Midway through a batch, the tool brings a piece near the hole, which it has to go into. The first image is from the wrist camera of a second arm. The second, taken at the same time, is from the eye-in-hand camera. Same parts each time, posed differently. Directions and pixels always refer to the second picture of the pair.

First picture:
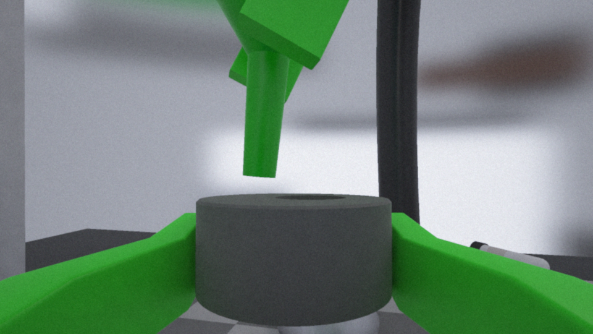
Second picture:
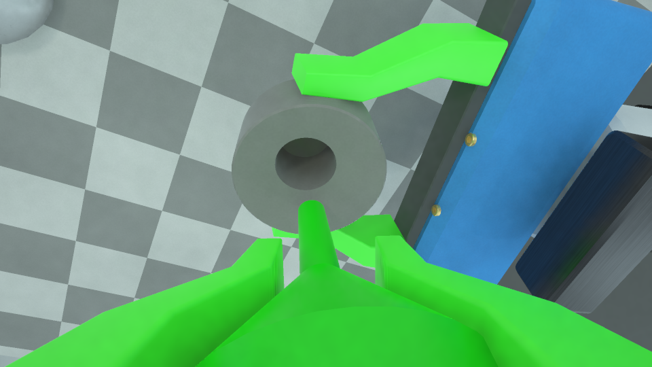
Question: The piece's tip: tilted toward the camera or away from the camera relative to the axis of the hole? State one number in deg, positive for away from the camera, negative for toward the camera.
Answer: 4
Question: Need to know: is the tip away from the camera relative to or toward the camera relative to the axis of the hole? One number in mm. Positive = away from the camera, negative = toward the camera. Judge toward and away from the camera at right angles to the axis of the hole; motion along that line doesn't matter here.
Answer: 14.6
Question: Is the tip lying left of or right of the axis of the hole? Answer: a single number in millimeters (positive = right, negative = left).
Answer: 1.1
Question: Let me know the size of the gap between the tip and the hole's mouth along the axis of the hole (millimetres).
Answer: 5.9

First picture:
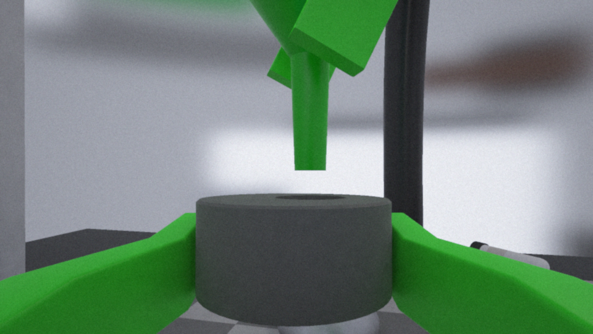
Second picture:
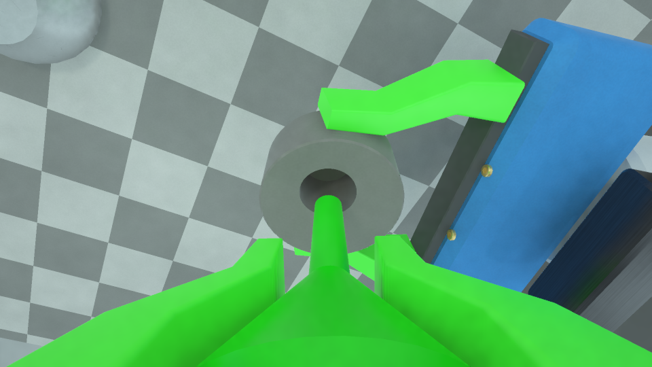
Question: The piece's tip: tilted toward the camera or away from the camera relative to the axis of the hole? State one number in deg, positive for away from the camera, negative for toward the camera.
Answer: 0
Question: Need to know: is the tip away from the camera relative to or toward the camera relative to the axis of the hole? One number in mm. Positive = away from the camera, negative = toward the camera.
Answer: 0.0
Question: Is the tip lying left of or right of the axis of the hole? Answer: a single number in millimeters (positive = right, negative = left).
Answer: 0.0
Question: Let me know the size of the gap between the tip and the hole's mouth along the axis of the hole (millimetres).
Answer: 7.5
